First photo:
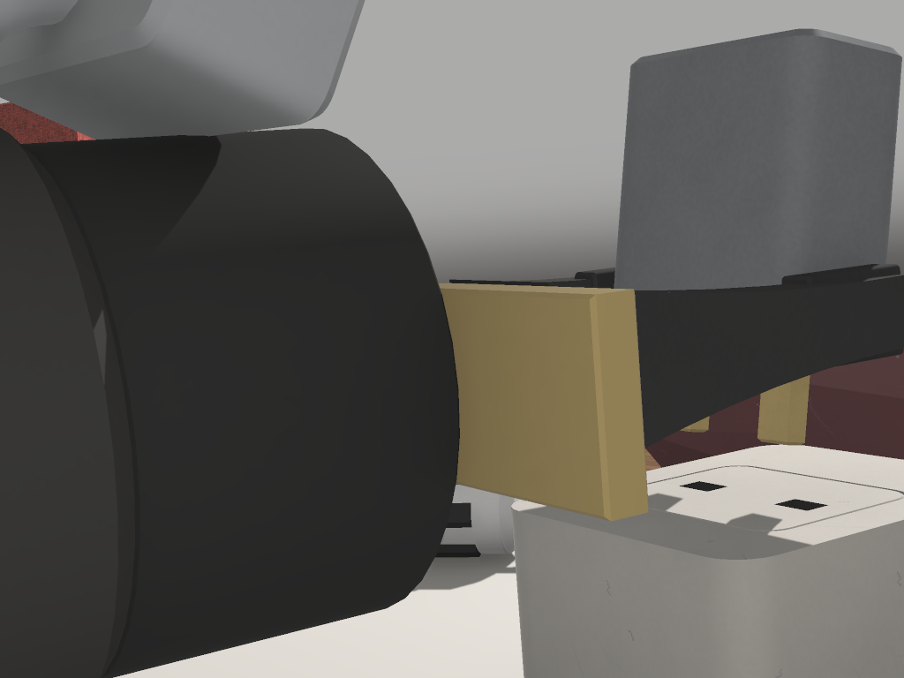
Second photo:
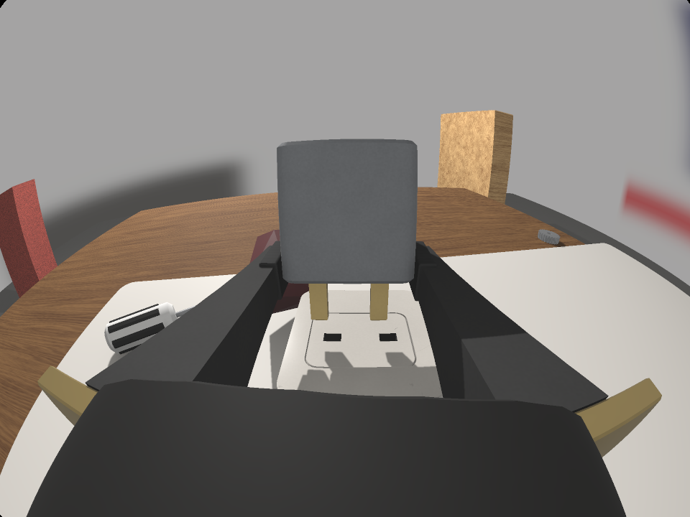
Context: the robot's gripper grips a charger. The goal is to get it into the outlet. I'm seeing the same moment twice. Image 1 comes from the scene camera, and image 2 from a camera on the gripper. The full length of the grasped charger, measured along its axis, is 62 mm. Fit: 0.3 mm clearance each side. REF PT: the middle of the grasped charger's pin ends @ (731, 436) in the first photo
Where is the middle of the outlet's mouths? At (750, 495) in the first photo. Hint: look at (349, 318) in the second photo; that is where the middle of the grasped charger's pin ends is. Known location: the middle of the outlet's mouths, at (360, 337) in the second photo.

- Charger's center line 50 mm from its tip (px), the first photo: (754, 130)
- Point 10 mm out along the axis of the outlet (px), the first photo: (746, 433)
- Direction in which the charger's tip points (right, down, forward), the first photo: [-0.07, 1.00, 0.00]
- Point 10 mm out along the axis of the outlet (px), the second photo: (360, 317)
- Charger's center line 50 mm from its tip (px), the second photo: (347, 181)
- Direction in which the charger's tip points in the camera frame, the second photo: [0.01, 0.96, 0.27]
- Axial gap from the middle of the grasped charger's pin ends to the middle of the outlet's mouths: 9 mm
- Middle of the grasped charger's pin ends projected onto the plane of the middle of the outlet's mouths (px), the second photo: (349, 336)
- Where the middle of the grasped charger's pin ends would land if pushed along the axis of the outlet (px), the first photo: (734, 490)

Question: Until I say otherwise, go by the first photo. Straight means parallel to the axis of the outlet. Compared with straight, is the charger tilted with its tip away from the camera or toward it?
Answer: It's tilted with its tip toward the camera.

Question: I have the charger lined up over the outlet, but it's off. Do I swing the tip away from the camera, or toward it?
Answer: Away from the camera.

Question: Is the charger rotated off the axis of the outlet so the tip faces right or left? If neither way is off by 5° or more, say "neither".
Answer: Left

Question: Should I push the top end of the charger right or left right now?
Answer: Left

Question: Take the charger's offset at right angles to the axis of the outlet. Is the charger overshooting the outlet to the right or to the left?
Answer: left

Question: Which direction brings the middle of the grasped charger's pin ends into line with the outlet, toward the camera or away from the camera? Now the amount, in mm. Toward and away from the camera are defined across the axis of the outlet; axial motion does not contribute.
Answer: Toward, 4 mm

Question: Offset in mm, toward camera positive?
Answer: -4 mm

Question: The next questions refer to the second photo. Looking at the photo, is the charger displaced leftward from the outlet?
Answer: Yes
